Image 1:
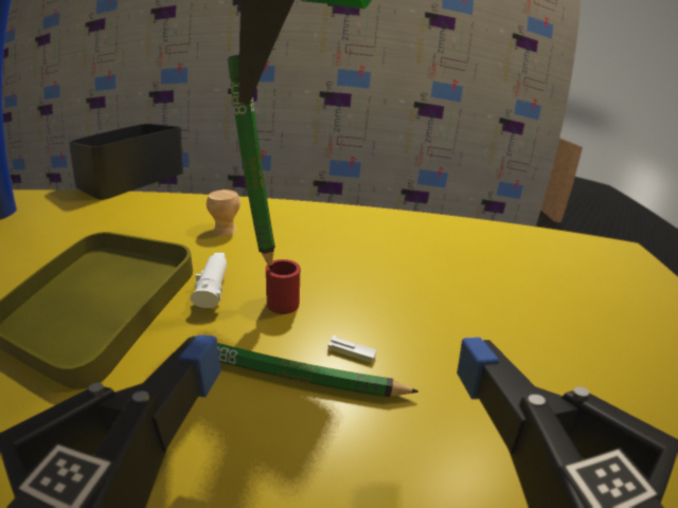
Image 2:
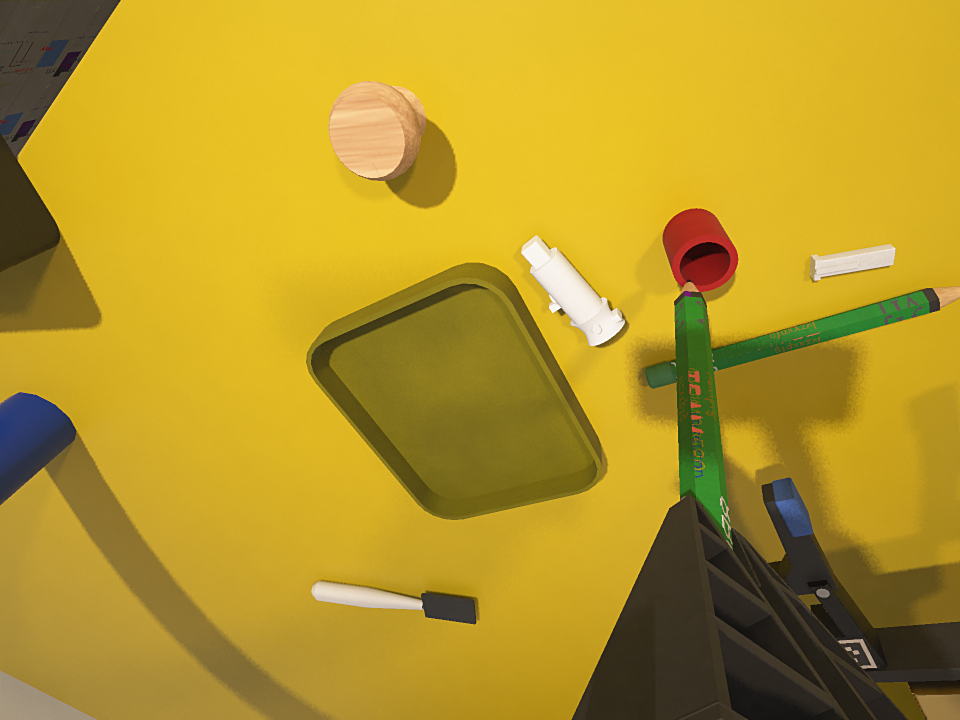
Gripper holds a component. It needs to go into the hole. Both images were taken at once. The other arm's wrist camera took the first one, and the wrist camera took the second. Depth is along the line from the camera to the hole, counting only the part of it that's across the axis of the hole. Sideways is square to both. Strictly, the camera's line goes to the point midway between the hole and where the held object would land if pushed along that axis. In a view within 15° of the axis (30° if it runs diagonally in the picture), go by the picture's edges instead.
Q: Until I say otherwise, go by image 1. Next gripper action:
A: Tilt the component's rear end 8.9 deg to the right, pivoting on its leading end. Move the component 0.0073 m to the right. Then slide it straight in.
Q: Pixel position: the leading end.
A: (270, 269)
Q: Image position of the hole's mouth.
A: (283, 267)
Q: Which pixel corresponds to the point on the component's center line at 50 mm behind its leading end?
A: (256, 191)
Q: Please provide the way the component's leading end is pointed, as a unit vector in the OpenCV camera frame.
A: [0.06, 0.85, 0.52]
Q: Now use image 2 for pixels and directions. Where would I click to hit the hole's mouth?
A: (704, 264)
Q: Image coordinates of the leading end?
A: (688, 280)
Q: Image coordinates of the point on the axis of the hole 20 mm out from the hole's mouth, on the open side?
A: (716, 290)
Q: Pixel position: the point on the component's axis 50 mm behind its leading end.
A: (695, 375)
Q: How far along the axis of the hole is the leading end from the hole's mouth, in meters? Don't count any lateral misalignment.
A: 0.0002 m
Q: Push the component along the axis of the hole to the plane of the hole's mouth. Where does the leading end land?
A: (688, 280)
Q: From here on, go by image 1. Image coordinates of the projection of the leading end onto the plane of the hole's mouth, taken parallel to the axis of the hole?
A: (270, 269)
